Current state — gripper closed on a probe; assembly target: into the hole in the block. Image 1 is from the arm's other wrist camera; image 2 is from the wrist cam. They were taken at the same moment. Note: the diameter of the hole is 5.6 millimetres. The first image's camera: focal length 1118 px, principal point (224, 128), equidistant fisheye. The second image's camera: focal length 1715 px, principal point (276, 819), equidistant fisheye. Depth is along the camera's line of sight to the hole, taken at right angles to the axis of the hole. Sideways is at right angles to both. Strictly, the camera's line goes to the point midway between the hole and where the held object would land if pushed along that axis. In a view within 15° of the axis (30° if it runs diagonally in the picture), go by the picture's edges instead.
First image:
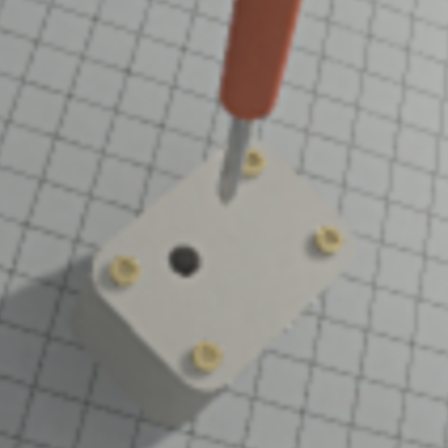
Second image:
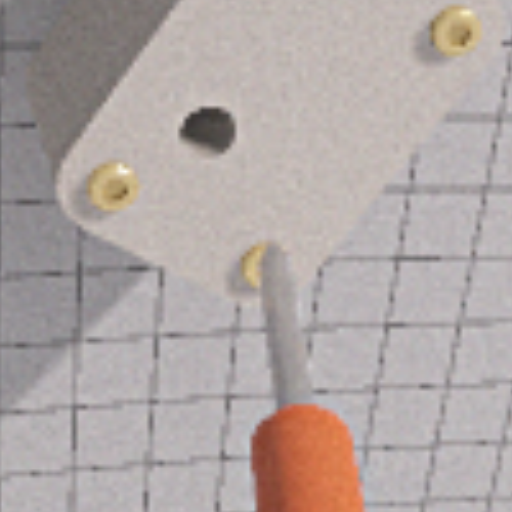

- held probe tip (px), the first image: (224, 205)
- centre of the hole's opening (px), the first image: (184, 260)
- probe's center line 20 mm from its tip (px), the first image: (239, 135)
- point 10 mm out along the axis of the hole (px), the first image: (199, 236)
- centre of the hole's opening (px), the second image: (207, 132)
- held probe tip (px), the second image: (271, 241)
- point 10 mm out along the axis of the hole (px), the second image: (231, 179)
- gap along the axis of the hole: 21.9 mm
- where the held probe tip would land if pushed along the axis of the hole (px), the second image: (215, 131)
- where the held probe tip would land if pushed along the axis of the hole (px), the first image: (189, 261)

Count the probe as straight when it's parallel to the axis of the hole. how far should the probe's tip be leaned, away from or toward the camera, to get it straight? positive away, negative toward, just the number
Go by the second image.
-4°

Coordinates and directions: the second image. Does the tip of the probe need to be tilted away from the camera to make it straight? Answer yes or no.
no

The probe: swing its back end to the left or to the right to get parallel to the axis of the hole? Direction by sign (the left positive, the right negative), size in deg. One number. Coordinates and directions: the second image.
-9

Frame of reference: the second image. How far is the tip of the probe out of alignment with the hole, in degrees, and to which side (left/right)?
9 degrees, right

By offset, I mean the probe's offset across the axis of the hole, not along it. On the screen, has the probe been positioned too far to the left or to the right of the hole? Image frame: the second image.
It has been positioned too far to the right.

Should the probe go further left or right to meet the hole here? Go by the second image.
left
